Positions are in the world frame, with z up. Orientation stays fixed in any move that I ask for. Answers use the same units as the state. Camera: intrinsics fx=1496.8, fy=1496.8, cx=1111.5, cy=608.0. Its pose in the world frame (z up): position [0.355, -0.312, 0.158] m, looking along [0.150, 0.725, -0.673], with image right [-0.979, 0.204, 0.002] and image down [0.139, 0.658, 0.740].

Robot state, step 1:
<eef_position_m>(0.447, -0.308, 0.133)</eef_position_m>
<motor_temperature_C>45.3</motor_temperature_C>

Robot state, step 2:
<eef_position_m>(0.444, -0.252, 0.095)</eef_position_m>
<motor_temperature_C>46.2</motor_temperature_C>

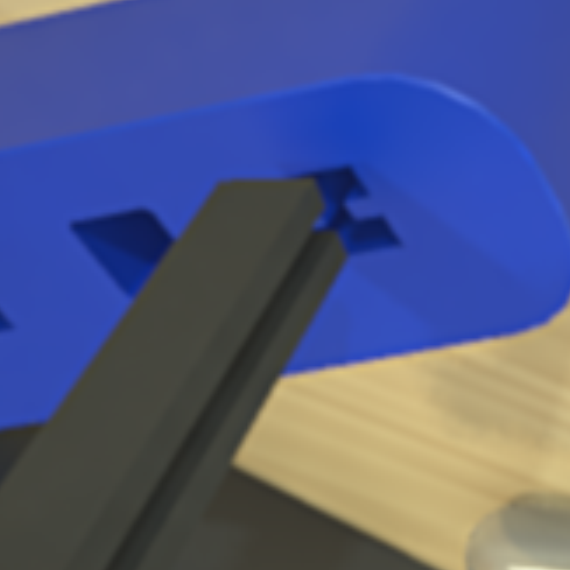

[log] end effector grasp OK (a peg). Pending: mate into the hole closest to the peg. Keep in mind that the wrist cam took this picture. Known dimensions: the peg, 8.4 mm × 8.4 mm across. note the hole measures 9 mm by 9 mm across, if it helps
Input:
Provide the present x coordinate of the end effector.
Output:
0.444 m
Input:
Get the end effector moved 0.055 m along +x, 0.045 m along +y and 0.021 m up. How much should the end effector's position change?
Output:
(0.055, 0.045, 0.021)
